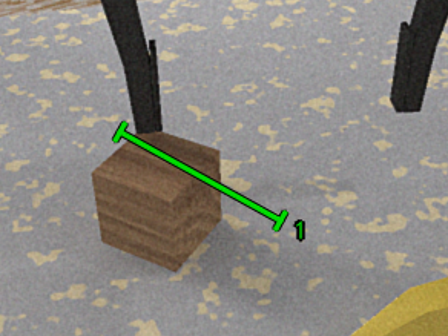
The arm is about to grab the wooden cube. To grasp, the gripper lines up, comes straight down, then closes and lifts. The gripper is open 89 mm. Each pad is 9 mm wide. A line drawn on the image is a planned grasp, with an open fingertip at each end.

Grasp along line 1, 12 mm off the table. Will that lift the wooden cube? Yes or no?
No
